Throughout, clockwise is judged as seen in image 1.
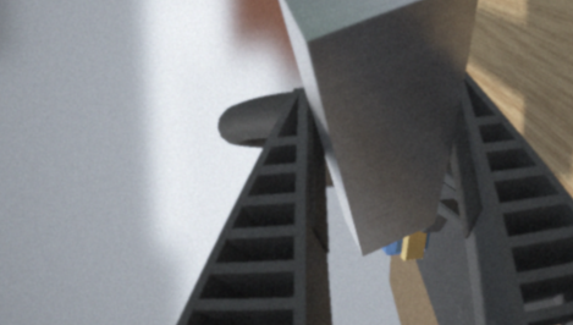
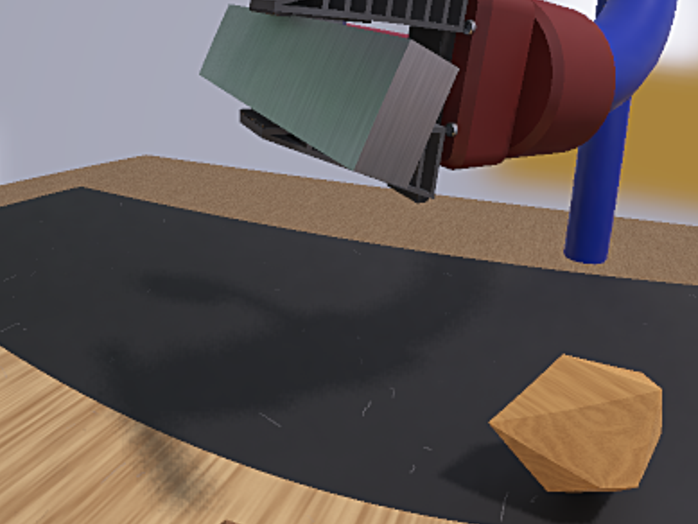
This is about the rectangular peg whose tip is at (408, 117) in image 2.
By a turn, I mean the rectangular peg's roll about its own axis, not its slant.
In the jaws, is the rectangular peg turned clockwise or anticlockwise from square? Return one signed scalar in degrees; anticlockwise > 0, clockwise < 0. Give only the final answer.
20
